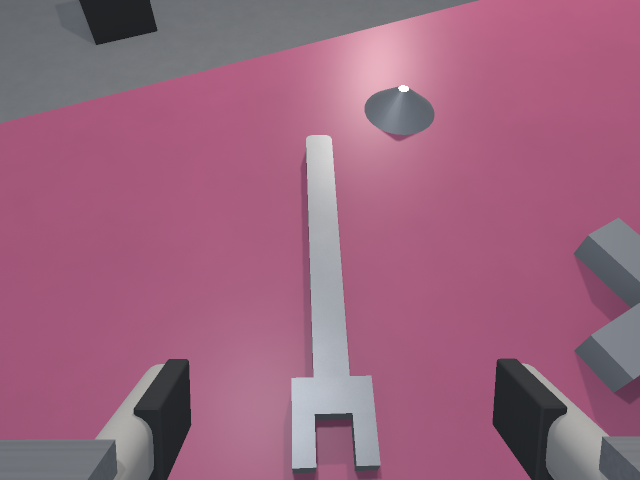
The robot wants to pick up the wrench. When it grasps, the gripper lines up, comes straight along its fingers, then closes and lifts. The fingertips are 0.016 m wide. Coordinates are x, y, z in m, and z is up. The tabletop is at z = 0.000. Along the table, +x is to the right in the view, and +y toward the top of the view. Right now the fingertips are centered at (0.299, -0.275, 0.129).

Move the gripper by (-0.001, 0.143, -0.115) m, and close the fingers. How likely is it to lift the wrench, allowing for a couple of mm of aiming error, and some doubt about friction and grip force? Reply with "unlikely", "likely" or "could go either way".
likely

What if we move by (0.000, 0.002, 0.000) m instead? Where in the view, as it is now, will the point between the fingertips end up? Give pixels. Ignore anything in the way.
(343, 384)

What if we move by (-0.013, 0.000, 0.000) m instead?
(293, 392)

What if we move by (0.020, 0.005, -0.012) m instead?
(408, 389)
